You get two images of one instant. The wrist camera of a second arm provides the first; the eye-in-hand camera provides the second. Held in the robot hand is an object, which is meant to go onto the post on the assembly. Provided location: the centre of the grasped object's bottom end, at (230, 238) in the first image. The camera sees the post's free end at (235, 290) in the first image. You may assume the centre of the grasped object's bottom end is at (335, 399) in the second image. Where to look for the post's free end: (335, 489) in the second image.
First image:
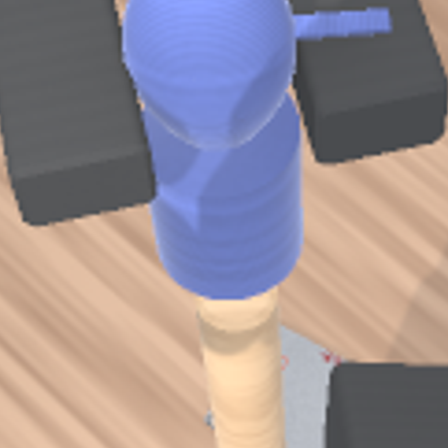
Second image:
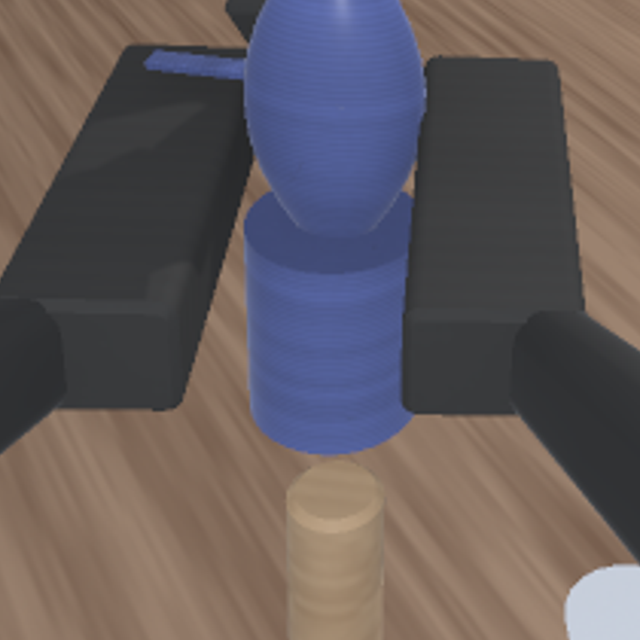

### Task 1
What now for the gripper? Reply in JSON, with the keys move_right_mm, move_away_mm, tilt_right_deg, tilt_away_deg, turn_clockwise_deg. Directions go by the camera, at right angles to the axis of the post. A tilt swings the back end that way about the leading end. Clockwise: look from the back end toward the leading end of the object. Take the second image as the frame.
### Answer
{"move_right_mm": 0.0, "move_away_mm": 0.0, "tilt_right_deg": 0, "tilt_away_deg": 0, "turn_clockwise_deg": 0}
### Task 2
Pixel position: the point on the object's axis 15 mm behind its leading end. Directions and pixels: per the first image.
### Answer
(219, 135)
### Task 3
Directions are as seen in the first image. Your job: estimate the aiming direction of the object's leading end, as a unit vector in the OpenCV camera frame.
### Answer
[0.02, 0.47, 0.88]
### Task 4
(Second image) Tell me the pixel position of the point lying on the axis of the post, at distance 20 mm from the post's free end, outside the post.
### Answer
(335, 277)
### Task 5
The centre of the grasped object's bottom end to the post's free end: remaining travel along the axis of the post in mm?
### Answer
8.9 mm
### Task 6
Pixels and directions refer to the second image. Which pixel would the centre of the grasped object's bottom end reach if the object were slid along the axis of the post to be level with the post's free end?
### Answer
(335, 489)
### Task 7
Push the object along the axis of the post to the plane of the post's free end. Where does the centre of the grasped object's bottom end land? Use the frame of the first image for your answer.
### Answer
(235, 290)
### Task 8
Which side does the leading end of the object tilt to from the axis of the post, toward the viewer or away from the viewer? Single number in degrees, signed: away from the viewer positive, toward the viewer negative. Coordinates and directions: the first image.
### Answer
0
